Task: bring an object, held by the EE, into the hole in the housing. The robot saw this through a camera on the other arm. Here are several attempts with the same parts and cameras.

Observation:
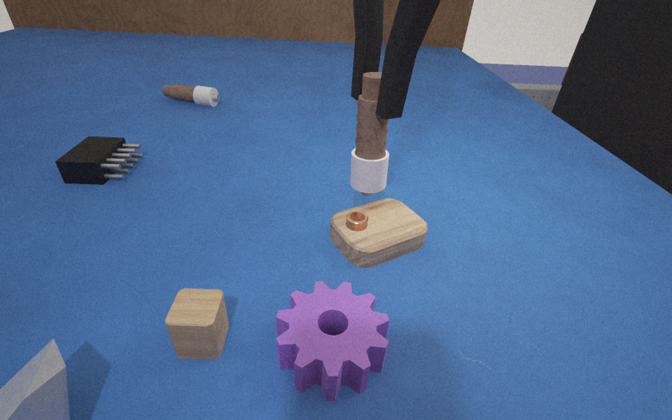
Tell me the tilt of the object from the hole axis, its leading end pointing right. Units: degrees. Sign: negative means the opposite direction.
2.3

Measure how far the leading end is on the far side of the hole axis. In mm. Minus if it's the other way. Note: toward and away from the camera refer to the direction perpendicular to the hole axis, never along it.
2.7

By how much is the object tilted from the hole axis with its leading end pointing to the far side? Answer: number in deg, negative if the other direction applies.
-1.5

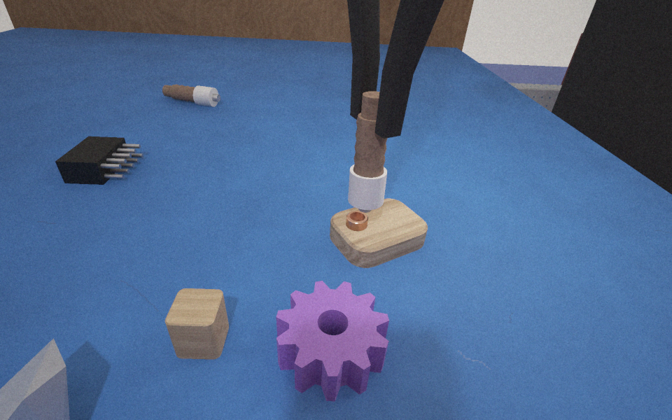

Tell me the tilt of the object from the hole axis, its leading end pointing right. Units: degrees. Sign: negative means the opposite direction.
1.3

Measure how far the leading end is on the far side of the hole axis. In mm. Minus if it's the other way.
-1.9

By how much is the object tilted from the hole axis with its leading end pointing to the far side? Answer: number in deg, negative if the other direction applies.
-2.0

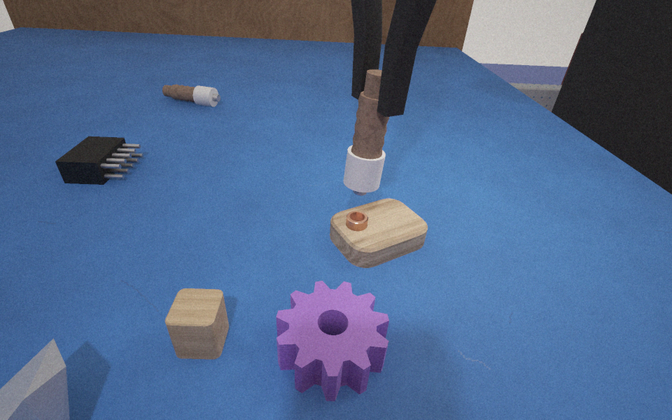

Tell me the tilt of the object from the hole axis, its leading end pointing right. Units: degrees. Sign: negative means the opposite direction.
-3.2

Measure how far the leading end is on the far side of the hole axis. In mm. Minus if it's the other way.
-0.1

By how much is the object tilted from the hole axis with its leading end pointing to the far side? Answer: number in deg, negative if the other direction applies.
-1.5

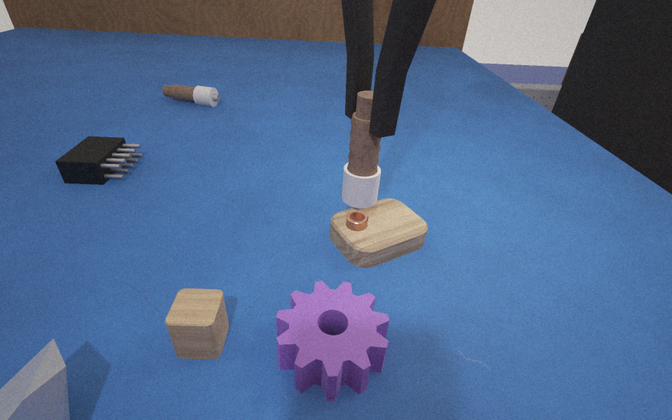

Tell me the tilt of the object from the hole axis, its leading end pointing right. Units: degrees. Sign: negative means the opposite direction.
0.0

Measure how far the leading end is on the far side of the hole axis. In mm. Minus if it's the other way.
0.0

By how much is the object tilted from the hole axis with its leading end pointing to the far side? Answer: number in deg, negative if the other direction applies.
0.0

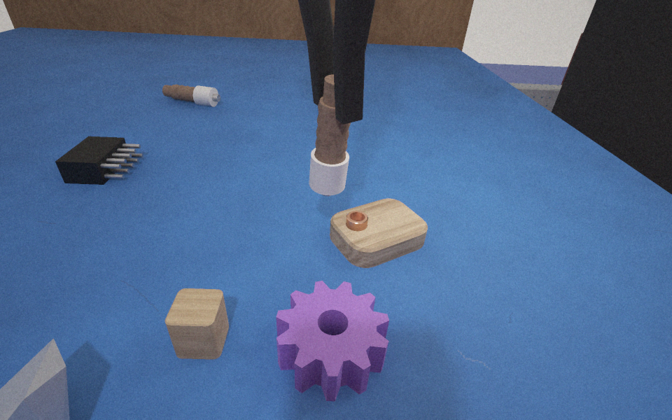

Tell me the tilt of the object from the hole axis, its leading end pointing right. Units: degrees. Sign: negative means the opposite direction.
-3.2

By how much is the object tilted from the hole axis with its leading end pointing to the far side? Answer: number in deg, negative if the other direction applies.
6.2
